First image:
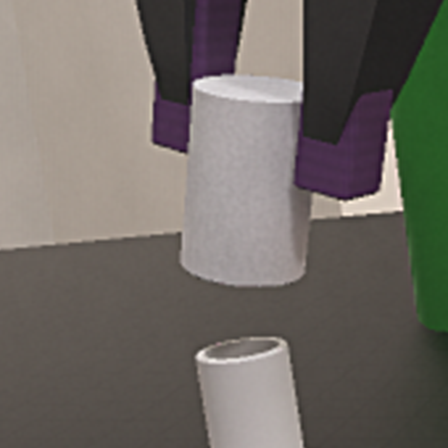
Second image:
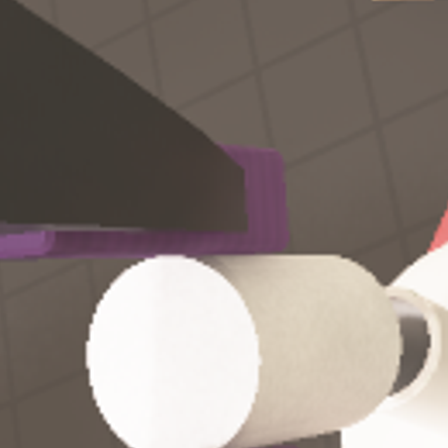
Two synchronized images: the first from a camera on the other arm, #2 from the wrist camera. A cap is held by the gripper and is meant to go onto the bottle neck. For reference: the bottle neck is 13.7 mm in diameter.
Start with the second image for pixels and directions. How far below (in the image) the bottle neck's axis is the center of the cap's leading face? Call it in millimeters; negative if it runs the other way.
2
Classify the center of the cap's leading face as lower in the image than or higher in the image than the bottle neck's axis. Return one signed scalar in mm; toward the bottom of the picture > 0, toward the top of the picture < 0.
2
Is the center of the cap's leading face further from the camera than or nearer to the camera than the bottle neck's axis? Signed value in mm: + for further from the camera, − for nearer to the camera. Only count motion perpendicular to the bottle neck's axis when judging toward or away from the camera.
-1
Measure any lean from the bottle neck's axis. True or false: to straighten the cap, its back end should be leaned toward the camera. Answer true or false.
false
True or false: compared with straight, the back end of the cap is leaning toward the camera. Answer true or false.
true
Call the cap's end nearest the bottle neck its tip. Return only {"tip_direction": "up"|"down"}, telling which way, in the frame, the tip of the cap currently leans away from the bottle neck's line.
{"tip_direction": "up"}
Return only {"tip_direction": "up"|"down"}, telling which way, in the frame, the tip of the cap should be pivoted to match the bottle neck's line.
{"tip_direction": "down"}
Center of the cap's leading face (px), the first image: [241, 266]
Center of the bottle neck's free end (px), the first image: [241, 348]
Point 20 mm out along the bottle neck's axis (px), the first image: [219, 215]
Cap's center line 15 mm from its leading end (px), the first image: [251, 166]
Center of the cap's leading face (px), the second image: [324, 342]
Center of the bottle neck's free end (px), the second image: [384, 346]
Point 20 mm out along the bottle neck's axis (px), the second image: [282, 299]
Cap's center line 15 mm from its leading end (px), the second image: [242, 351]
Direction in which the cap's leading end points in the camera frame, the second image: [0.41, -0.04, 0.91]
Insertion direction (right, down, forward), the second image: [0.44, 0.25, 0.86]
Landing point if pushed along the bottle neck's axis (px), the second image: [385, 369]
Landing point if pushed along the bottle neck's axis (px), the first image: [255, 349]
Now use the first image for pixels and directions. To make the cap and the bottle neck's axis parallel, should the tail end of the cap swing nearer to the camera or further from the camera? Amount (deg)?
Further, 10 degrees
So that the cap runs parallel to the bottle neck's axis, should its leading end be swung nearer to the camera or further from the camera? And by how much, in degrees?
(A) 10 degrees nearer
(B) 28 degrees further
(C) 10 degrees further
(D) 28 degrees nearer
A
